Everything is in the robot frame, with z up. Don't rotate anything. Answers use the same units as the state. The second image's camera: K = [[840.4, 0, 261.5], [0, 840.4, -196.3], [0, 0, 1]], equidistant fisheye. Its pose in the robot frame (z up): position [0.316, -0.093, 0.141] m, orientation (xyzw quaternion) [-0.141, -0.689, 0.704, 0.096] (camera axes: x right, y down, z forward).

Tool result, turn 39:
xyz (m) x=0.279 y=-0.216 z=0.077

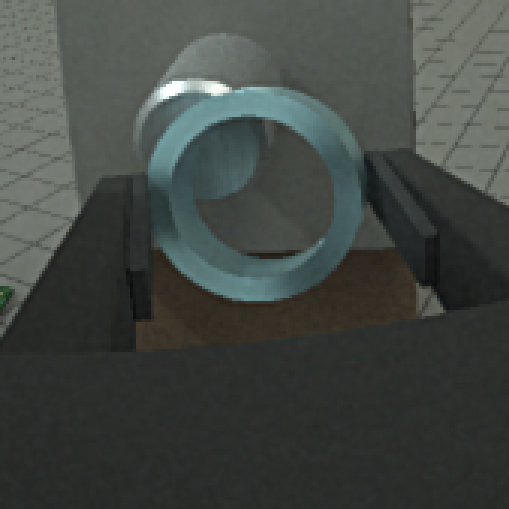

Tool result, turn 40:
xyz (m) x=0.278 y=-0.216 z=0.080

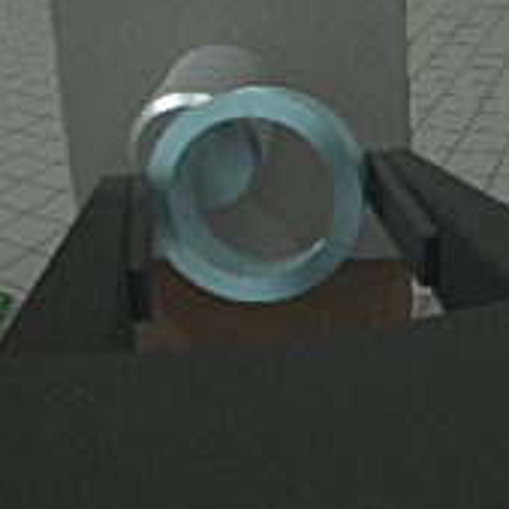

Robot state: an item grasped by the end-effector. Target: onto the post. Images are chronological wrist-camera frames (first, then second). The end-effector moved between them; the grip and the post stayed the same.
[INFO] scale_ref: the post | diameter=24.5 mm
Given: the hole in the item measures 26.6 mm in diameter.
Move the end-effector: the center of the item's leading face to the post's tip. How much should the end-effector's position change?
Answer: x=0.010 y=-0.010 z=0.003
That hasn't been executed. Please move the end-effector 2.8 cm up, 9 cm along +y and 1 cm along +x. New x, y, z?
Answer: x=0.288 y=-0.126 z=0.108
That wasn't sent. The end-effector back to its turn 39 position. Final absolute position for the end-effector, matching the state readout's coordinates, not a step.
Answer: x=0.279 y=-0.216 z=0.077
